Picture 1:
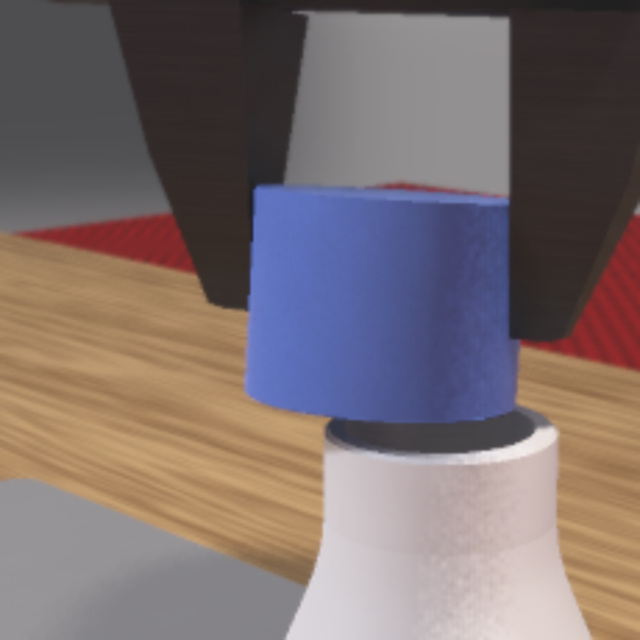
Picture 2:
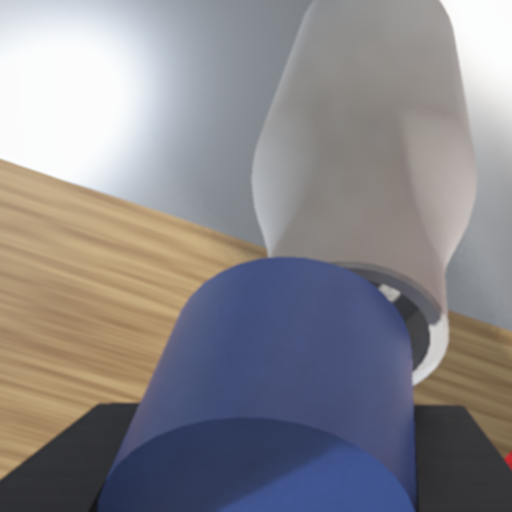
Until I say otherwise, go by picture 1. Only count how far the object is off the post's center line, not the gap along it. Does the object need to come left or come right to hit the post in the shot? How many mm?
Right, 9.1 mm
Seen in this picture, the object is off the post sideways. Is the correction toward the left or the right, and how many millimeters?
Toward the right, 9.1 mm
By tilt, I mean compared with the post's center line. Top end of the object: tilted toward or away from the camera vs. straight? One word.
away
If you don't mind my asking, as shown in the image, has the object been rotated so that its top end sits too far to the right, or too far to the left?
Its top end sits 3° too far to the right.
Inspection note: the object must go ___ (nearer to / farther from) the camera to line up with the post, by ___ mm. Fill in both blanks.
Nearer to, 3.1 mm
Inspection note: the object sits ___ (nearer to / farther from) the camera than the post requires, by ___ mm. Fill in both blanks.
Farther from, 3.1 mm
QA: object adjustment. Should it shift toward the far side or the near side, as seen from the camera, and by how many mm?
Near side, 3.1 mm
